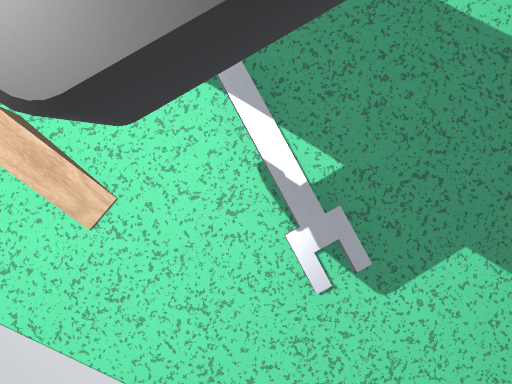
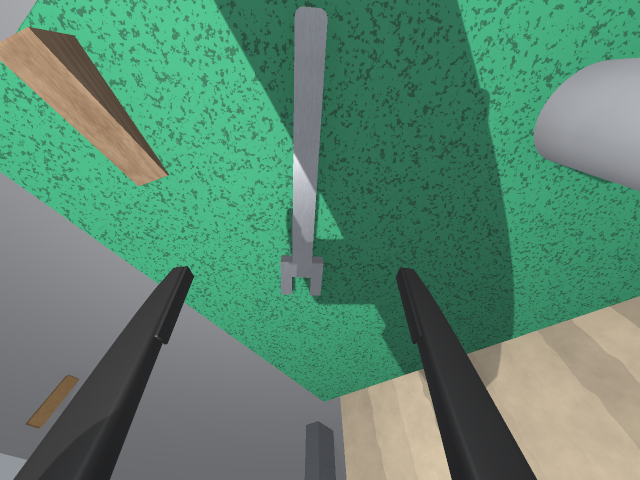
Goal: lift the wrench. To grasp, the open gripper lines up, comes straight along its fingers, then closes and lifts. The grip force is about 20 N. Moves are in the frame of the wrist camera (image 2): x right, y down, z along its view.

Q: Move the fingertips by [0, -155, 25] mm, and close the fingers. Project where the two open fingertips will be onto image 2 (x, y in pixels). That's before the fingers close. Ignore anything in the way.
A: [213, 7] and [385, 12]

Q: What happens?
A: The fingers miss it, and close on air.
